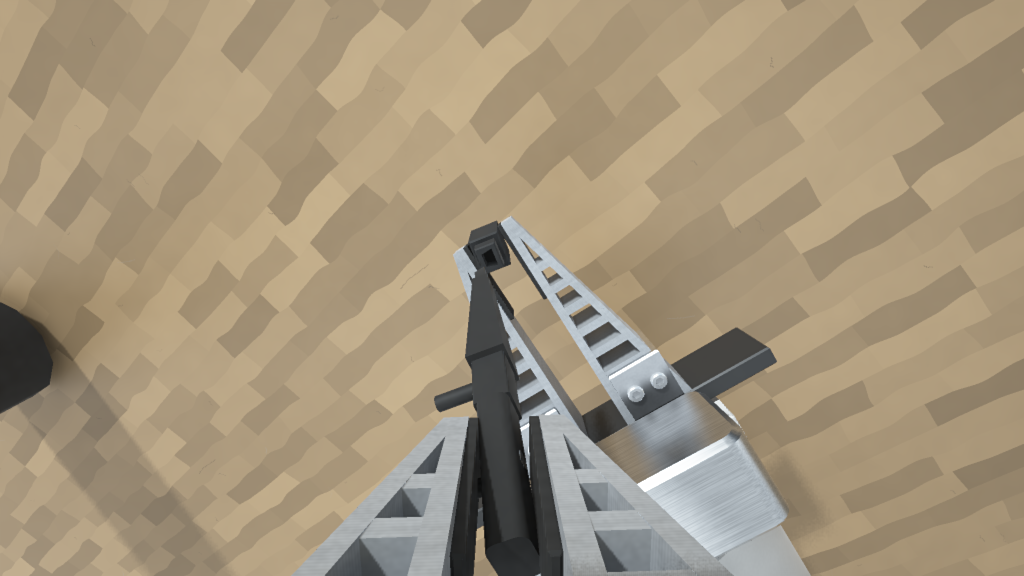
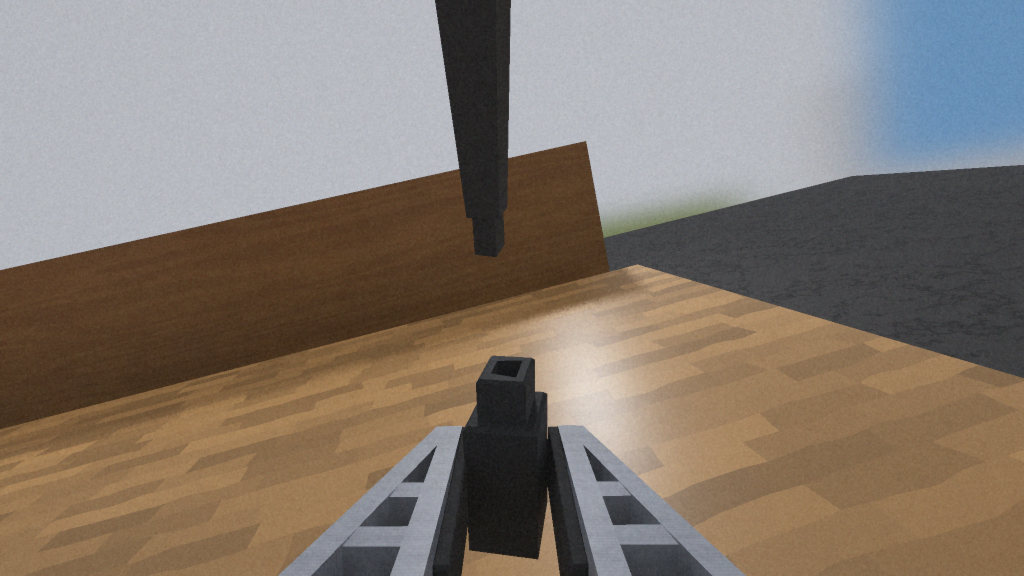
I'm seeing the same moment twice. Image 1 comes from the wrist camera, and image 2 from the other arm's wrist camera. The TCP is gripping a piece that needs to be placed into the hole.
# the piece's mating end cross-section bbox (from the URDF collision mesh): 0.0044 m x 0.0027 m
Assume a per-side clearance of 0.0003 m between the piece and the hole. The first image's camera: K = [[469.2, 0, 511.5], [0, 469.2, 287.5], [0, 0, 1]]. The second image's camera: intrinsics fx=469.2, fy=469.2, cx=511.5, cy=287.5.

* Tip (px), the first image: [482, 275]
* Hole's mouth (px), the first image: [489, 258]
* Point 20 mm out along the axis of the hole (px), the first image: [488, 279]
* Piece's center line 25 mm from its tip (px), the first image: [488, 327]
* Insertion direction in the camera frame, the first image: [-0.03, -0.31, 0.95]
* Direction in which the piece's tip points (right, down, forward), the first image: [-0.11, -0.44, 0.89]
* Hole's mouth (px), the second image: [506, 367]
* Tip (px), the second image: [489, 250]
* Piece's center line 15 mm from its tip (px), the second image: [481, 115]
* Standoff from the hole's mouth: 14.9 mm
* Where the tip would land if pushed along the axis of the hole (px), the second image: [493, 366]
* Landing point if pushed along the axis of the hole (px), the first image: [483, 260]
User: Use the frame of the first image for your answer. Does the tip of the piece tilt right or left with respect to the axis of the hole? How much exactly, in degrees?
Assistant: 4.2 degrees left
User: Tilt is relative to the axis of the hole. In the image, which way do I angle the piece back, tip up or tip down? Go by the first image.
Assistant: Tip down
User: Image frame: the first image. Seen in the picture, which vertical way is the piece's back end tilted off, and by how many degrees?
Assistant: Down, 8.3°
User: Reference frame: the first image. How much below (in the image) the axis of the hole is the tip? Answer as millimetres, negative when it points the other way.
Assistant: 0.5
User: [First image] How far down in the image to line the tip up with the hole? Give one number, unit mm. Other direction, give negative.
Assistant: -0.5
